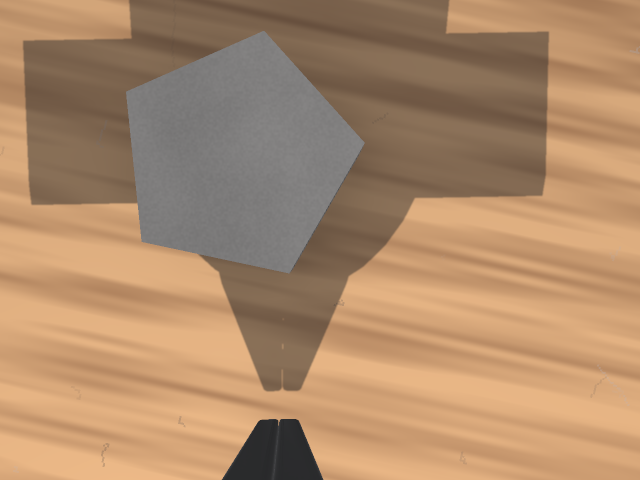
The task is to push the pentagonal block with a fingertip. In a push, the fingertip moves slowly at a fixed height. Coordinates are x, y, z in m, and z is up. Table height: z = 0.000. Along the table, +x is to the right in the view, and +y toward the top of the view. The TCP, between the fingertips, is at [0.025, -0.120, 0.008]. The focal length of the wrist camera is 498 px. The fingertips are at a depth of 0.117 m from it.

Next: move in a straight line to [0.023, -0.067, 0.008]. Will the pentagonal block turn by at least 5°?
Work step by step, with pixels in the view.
The push goes from [279, 427] to [268, 201].
In the view, it goes mostly up.
The center of mass is at [242, 161].
The push's line passes right of the center of mass.
Pushing up, right of the center of mass, turns it counterclockwise.
Answer: Yes.
